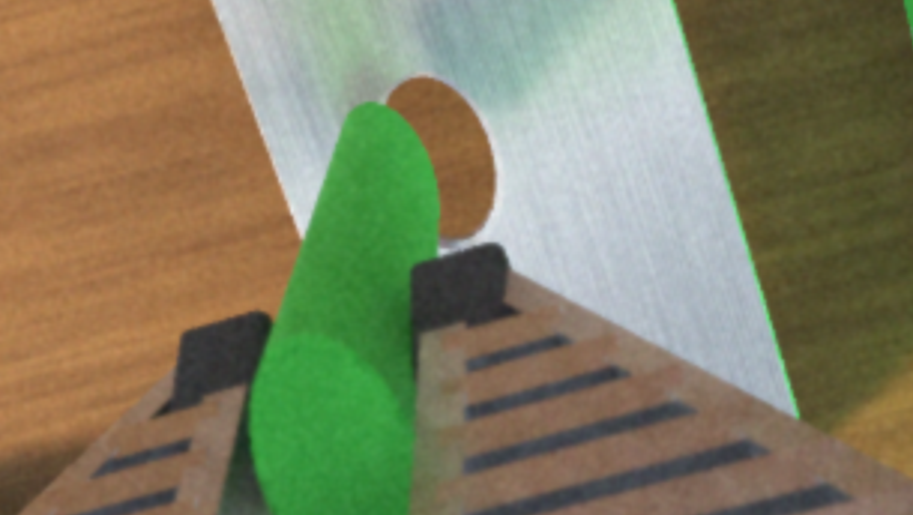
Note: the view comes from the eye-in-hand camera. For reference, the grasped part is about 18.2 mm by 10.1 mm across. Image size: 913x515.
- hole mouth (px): (438, 162)
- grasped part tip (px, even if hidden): (389, 179)
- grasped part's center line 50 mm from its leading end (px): (371, 289)
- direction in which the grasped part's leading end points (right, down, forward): [0.04, -0.19, 0.98]
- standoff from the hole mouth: 9.5 mm
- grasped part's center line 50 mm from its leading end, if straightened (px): (412, 348)
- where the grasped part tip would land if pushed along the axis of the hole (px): (385, 155)

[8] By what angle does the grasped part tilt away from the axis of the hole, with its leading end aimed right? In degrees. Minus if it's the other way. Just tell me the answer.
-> 2.9

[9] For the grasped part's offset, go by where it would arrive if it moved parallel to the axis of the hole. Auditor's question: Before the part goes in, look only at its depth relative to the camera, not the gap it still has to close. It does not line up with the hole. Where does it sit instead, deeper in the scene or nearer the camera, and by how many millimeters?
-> Nearer the camera, 2.0 mm

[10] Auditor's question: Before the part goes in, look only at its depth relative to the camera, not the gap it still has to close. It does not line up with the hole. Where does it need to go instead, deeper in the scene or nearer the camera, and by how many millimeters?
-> Deeper in the scene, 2.0 mm

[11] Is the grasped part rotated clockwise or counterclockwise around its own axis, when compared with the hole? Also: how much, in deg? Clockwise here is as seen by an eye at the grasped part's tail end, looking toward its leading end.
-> 0.0°

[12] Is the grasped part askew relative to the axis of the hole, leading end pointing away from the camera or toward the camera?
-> away

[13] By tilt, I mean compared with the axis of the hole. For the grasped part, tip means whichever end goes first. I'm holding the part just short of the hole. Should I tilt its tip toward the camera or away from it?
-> Toward the camera.
